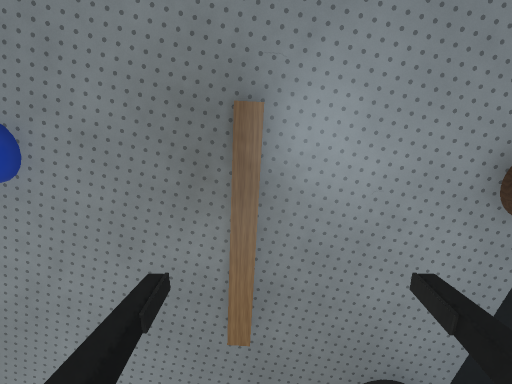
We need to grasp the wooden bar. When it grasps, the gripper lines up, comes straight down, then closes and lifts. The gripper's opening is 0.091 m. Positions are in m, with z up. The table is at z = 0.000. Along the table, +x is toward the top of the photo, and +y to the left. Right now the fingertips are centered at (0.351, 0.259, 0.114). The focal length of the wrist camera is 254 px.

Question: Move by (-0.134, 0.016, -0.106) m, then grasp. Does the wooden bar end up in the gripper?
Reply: Yes.
